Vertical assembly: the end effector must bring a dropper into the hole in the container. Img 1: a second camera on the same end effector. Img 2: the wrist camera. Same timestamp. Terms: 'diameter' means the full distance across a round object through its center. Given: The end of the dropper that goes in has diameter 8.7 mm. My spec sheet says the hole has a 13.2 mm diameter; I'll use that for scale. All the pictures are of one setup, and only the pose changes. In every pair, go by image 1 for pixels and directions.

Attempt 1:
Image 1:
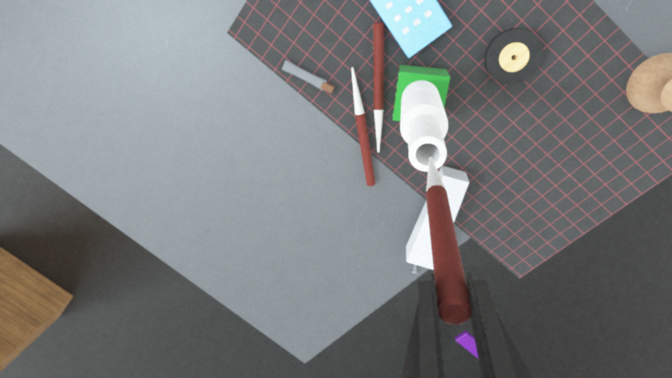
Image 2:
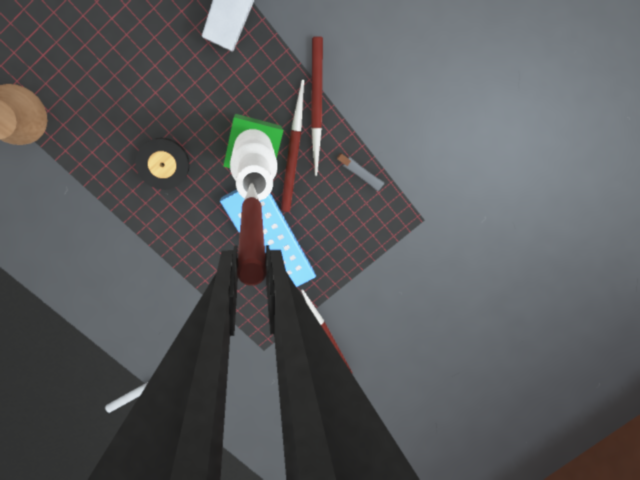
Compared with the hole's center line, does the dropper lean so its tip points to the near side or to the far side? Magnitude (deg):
Far side, 0.1°
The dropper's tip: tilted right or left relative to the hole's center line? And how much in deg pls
Left, 0.1°
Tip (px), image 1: [430, 158]
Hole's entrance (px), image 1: [427, 154]
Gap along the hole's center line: 0.0049 m

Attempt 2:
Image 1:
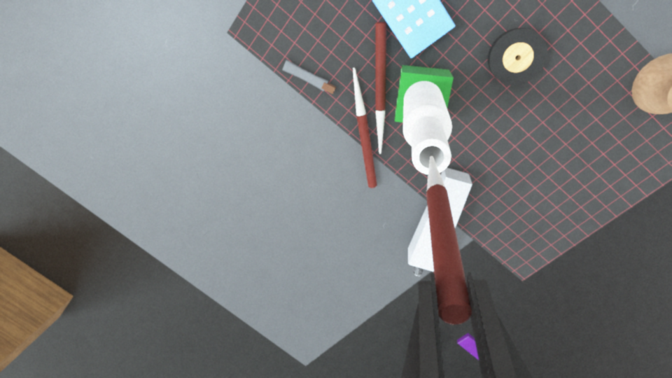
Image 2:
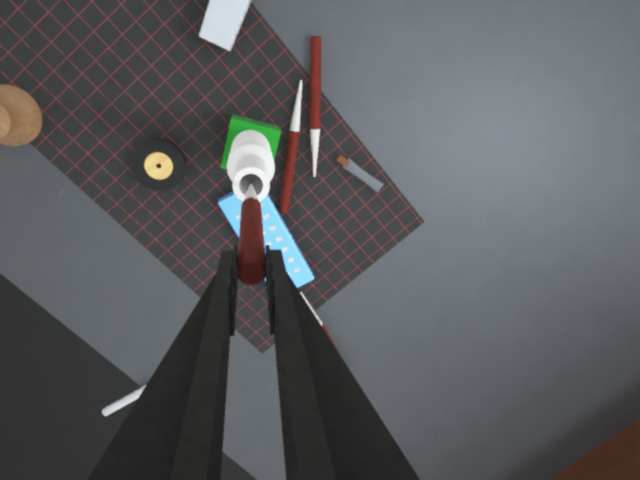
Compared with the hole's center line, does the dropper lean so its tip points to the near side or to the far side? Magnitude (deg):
0.0°
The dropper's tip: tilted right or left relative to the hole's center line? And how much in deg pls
0.0°
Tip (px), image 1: [431, 157]
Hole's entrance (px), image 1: [431, 157]
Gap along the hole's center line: 0.0001 m

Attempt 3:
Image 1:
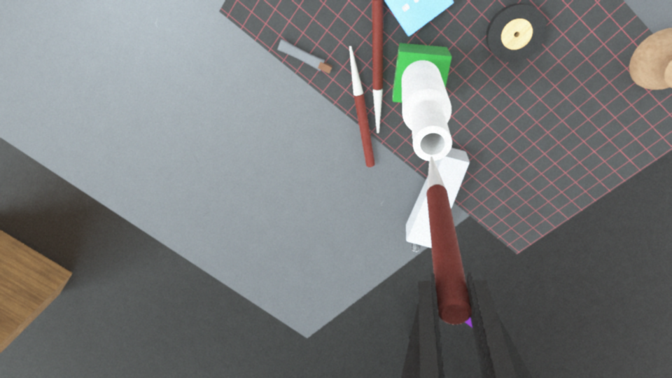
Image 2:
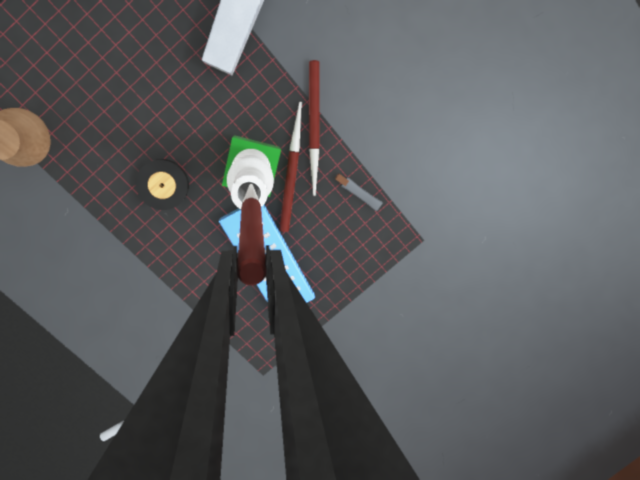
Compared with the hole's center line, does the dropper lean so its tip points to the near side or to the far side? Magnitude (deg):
Far side, 4.5°
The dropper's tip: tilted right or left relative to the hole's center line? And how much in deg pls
Right, 0.2°
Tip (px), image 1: [431, 157]
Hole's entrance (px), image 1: [432, 144]
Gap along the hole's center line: 0.0054 m
